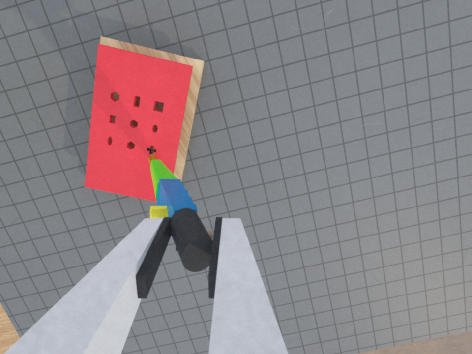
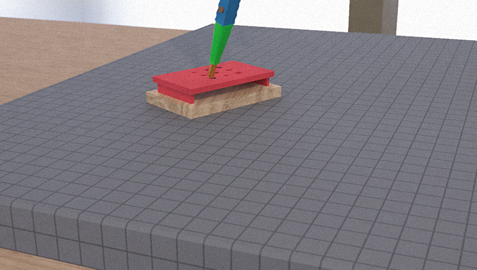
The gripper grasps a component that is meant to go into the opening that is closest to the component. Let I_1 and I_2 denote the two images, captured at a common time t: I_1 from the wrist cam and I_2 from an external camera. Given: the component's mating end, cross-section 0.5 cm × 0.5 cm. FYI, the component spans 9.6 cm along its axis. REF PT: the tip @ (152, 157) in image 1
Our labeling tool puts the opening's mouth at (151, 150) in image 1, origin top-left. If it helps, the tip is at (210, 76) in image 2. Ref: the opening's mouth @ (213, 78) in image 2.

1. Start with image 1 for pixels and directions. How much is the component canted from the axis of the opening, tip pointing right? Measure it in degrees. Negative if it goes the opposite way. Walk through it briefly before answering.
Tip at (152, 157)
50 mm back along its center line: (170, 194)
If it were straight, that would be at (123, 187)
The difference has a component of 43.1 px right
At about 2.32 px/mm, that's 43.1 / 2.32 = 18.6 mm
Its rear end leans asin(18.6 / 50) = 22° that way, so its tip points left
Answer: -22

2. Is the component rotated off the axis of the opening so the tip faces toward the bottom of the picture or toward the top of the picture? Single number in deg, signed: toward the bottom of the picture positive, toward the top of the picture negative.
-5

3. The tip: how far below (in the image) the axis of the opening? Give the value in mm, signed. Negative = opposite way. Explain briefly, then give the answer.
Tip at (152, 157), opening at (151, 150)
Gap along the axis ≈ 2.2 mm
Pushed straight in, it lands at (153, 156)
Its miss has a component of 6.8 px toward the bottom of the picture
Scale that way ≈ 1.7 px/mm
Offset = 6.8 / 1.7 = 4.0 mm
Answer: 4.0
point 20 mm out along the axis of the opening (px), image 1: (142, 158)
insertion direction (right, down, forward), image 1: [0.00, -0.30, 0.96]
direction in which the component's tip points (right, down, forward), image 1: [-0.37, -0.36, 0.85]
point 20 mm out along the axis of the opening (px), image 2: (212, 52)
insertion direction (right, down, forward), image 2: [0.01, 0.94, 0.33]
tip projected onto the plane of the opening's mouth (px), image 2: (210, 79)

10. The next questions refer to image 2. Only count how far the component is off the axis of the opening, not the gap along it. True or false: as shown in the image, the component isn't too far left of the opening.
False

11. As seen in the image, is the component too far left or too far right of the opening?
Too far left

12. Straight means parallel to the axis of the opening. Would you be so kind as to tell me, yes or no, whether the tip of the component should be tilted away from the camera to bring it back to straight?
No
